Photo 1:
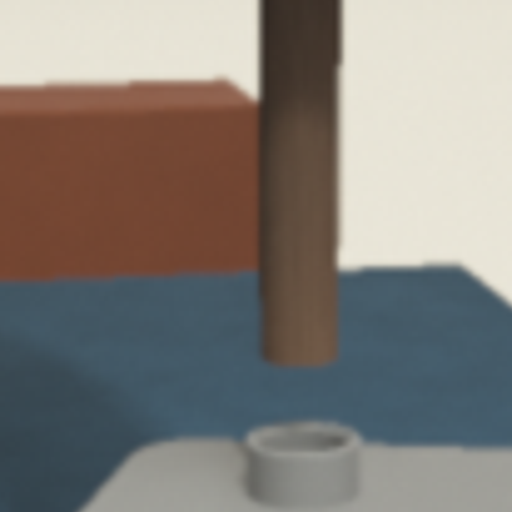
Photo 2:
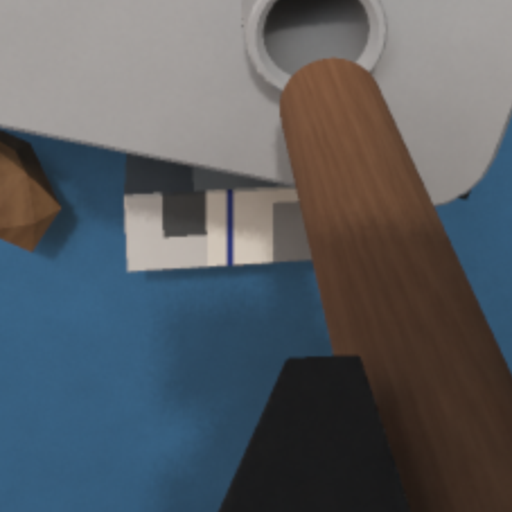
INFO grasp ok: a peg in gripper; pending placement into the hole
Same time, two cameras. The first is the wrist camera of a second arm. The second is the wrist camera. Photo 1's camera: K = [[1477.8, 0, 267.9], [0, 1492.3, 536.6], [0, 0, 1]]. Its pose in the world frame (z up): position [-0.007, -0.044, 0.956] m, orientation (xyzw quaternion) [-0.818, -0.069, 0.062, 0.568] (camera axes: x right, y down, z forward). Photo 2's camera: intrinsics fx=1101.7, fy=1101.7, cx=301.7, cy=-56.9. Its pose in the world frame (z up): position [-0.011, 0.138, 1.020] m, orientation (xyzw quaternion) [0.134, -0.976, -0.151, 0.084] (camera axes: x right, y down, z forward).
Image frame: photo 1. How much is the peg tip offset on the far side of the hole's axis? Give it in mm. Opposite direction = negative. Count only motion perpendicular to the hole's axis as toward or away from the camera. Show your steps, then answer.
Photo 1: leading end at (298, 355), hole at (302, 437)
Photo 2: leading end at (330, 106), hole at (317, 35)
Let g be the gap along the axis, d the offset away from photo 1's camera, and s the offset to the right in photo 1
s ≈ -0.4 mm
In photo 1 it looks 13.4 mm out along the axis: 0.96 g + 0.29 d = 13.4
In photo 2 it looks 8.9 mm out along the axis: 0.42 g + 0.82 d - 0.38 s = 8.9
Solving: g = 12.7 mm, d = 4.2 mm
Final answer: 4.2
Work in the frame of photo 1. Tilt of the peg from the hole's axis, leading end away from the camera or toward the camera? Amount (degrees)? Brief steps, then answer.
If it were straight, the peg would be seen about 77° from end-on
It's seen about 73° from end-on
Its back end leans 77 - 73 = 4° toward the camera, so its leading end points away from the camera
Final answer: 4 degrees away
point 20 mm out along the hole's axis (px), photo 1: (300, 317)
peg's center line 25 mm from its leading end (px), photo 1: (299, 202)
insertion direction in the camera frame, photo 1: [0.02, 0.94, 0.35]
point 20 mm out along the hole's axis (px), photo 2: (341, 102)
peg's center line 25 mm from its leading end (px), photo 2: (364, 205)
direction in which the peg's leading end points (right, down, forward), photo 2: [-0.11, -0.26, 0.96]
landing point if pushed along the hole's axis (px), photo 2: (316, 63)
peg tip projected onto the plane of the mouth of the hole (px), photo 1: (300, 430)
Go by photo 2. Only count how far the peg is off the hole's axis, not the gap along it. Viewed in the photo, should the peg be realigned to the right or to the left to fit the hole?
Right
